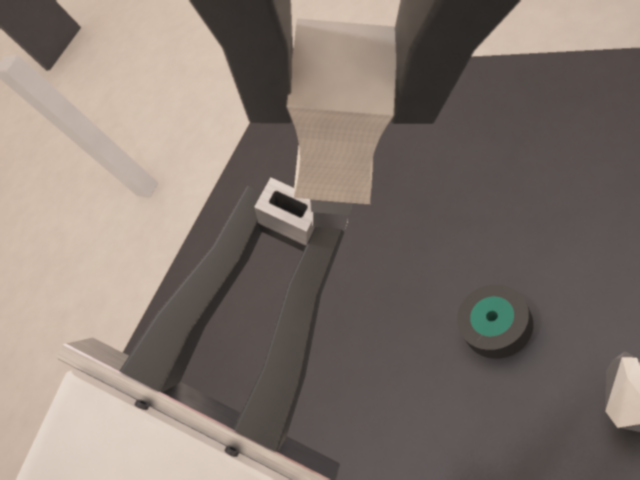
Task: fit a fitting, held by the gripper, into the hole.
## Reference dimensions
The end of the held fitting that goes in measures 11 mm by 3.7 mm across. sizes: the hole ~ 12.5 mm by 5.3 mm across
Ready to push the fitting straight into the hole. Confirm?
Not yet. Twist the fitting 21 degrees clockwise, as seen from its tail end. Shift the fitting 13.3 mm to the left and 6.4 mm away from the viewer. Then slide it straight in.
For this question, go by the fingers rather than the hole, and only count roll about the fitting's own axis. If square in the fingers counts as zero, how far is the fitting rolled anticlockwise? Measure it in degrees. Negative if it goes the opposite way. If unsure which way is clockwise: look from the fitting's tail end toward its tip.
-5
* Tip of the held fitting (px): (329, 222)
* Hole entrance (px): (288, 204)
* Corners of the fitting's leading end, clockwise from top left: (313, 216), (346, 218), (345, 229), (312, 226)
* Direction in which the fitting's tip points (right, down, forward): [-0.02, 0.29, 0.96]
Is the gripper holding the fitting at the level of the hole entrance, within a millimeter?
Yes
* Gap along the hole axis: 0.2 mm
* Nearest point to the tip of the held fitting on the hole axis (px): (288, 203)
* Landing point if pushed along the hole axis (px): (329, 222)
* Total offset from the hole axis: 14.7 mm
